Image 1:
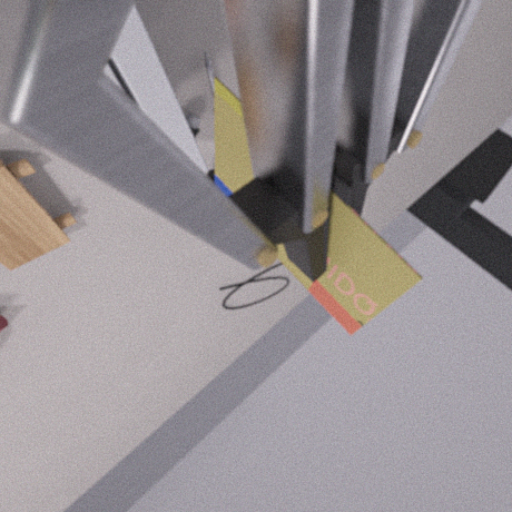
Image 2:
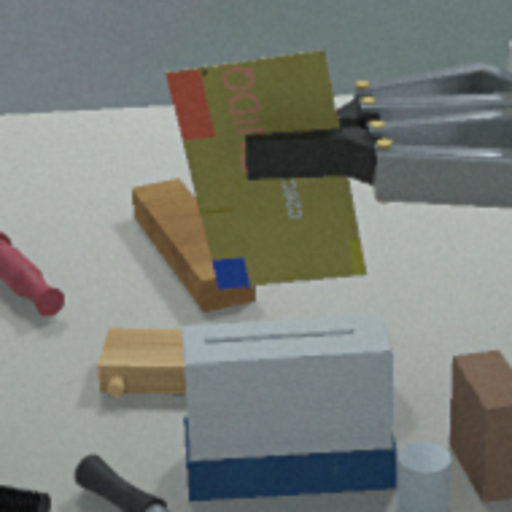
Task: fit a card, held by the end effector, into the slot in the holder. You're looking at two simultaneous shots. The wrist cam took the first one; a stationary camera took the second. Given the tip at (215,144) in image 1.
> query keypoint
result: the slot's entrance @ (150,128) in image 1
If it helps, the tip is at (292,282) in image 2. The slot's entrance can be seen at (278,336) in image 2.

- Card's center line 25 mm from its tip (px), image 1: (259,190)
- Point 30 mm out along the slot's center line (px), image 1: (193,170)
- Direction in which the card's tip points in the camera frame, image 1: [-0.69, -0.71, 0.15]
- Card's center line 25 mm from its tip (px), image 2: (278,221)
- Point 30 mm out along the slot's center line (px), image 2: (276,266)
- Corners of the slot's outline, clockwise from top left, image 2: (204,339), (352,330), (353,333), (204,343)
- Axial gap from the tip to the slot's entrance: 30 mm
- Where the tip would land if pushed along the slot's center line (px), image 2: (293,352)
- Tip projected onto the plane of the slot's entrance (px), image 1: (170,105)
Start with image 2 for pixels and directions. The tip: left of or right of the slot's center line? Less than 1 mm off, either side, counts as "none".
Right
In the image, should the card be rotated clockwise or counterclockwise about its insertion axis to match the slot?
counterclockwise
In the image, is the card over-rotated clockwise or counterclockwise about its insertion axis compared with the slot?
clockwise
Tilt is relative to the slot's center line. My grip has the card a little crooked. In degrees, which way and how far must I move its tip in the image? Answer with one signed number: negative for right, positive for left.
9°
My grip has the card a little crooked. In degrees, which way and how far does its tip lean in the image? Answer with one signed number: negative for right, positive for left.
-9°
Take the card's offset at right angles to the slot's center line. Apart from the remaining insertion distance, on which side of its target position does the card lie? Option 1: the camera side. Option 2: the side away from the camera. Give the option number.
1
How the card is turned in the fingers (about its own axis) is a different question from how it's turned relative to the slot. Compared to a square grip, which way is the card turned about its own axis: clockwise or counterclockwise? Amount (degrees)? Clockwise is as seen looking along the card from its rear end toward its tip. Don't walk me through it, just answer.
13° clockwise
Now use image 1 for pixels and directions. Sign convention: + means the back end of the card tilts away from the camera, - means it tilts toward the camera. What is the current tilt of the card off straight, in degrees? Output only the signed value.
+9
